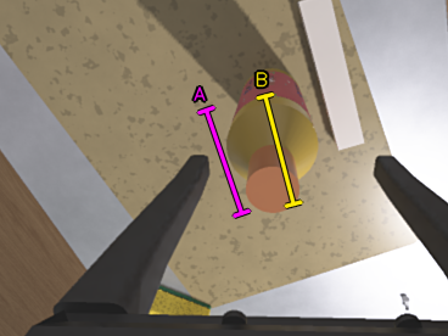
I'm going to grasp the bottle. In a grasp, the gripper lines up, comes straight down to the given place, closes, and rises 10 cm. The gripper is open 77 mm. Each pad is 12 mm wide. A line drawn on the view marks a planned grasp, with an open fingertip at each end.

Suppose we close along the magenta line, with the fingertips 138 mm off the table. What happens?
The fingers miss it, and close on air.
